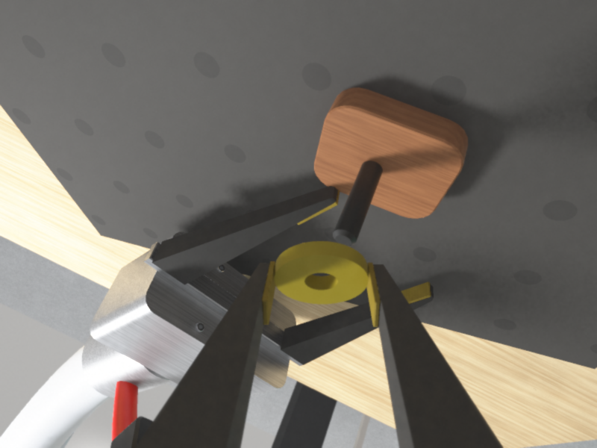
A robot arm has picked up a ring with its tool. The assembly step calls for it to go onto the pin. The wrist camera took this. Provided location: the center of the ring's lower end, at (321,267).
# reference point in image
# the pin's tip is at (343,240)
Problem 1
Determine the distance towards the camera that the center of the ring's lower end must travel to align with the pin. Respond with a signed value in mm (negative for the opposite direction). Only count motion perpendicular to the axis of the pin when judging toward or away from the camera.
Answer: -0.9

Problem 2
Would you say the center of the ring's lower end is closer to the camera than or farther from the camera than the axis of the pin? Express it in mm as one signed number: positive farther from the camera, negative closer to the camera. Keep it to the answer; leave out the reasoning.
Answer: -0.9

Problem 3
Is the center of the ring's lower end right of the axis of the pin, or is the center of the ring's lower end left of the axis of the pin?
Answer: left

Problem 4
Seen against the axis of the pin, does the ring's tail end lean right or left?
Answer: right

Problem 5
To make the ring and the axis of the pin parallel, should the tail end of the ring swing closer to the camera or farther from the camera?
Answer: farther

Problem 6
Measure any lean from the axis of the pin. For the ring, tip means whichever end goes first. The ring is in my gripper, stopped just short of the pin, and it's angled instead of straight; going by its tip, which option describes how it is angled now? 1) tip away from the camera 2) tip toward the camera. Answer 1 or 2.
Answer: 1
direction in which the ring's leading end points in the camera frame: [0.03, -0.79, 0.62]
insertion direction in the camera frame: [0.36, -0.75, 0.56]
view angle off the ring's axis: 57°
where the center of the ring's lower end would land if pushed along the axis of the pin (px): (334,235)
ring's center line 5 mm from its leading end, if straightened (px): (315,280)
